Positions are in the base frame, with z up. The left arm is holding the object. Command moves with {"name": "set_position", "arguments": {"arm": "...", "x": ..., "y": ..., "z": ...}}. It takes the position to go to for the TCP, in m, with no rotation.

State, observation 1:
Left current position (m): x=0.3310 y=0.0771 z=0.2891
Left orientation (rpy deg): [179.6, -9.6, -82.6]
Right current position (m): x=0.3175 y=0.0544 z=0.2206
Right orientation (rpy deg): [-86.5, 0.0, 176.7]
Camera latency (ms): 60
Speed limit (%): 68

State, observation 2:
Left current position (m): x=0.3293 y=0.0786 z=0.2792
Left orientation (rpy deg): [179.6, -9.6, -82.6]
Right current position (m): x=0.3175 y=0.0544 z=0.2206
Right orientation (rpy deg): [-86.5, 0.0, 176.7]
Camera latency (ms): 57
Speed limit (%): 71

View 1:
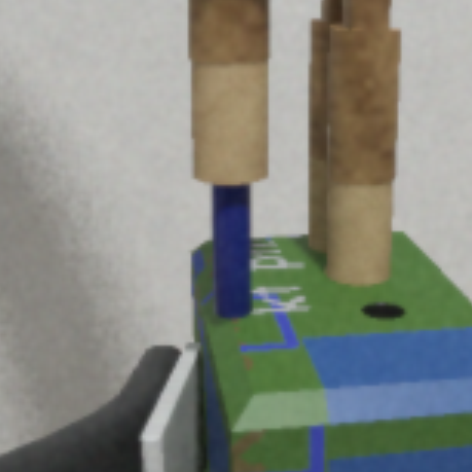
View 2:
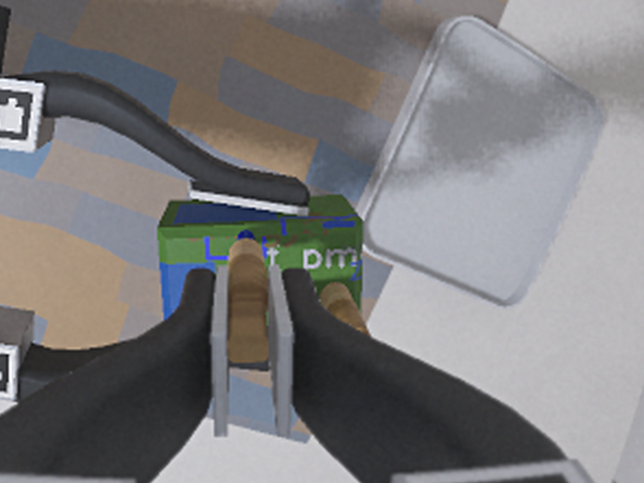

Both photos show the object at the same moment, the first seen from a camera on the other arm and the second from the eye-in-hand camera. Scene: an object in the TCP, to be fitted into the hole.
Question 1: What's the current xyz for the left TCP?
x=0.3293 y=0.0786 z=0.2792
